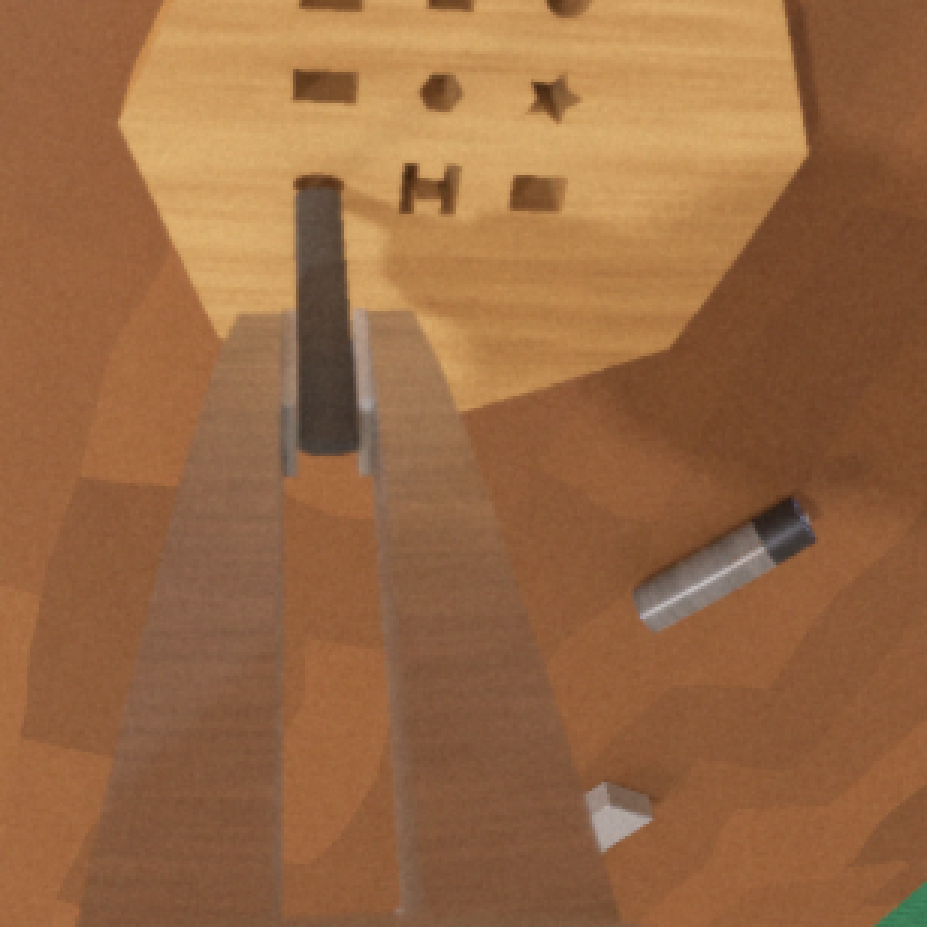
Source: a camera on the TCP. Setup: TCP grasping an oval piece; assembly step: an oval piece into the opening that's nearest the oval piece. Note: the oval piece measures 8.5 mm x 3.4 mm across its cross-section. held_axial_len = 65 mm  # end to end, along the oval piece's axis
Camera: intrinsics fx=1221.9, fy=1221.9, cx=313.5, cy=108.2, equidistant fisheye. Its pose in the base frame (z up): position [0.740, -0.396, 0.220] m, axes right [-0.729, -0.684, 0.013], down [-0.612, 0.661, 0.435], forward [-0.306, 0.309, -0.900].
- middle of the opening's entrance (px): x=318, y=185
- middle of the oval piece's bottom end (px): x=317, y=196
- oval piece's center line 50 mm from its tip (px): x=326, y=376
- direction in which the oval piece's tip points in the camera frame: [-0.02, -0.47, 0.88]
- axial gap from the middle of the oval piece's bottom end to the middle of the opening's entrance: 0.004 m
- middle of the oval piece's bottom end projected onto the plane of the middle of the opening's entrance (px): x=317, y=186
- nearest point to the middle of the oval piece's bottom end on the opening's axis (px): x=319, y=194
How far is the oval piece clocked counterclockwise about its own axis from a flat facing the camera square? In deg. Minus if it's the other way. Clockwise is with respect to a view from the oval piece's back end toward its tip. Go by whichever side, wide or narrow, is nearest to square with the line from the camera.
-2
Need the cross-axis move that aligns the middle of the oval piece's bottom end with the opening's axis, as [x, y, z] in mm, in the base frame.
[0.0, -0.4, 0.0]
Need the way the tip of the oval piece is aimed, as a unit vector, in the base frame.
[0.03, -0.02, -1.00]
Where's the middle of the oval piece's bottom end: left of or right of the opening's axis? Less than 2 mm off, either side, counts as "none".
none
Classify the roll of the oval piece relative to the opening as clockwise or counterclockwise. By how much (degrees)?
counterclockwise, 4 degrees
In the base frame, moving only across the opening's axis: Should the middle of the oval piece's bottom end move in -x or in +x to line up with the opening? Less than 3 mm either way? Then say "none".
none
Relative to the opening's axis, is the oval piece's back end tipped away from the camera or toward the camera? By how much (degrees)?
away, 2 degrees
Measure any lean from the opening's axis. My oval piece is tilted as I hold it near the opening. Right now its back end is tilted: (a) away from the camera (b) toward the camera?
a
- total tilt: 2 degrees
